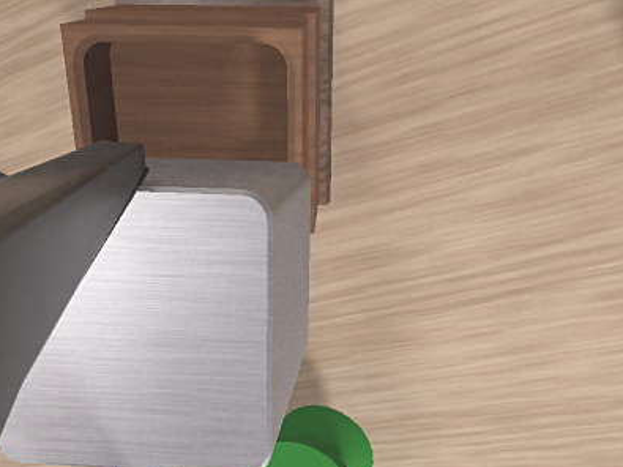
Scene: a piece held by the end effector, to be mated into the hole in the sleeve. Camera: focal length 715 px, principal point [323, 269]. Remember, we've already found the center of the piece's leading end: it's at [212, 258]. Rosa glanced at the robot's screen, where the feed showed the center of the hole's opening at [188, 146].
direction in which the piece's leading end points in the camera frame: [0.08, -0.22, 0.97]
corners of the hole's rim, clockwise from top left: [77, 41], [286, 44], [288, 242], [100, 237]
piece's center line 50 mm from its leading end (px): [150, 311]
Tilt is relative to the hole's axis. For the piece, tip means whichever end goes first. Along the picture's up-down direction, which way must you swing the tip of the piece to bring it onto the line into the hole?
Upward
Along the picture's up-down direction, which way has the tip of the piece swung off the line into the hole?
Downward
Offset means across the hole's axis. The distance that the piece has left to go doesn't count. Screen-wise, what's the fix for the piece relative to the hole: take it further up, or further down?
Take it further up on the screen.
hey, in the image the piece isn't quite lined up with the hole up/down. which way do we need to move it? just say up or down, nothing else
up
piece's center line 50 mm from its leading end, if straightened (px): [165, 355]
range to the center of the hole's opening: 19.3 cm
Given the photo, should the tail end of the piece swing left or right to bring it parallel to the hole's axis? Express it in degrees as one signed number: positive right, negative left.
3
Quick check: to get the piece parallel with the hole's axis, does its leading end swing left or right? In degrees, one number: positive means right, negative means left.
-3
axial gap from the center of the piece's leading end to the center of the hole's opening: 14 mm
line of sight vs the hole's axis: 18°
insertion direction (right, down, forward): [0.03, -0.39, 0.92]
